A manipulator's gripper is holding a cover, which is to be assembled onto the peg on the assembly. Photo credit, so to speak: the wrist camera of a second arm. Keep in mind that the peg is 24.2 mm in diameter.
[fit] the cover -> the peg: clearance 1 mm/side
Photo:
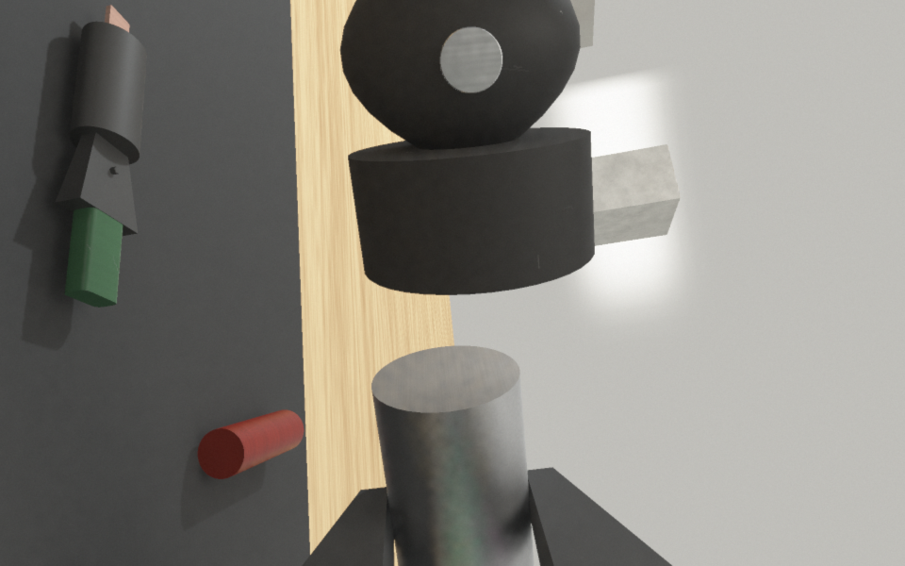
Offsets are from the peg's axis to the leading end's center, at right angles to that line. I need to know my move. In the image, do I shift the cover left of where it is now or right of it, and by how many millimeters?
Left of it, 7 mm

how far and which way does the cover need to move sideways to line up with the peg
7 mm left

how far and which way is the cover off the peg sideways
7 mm right
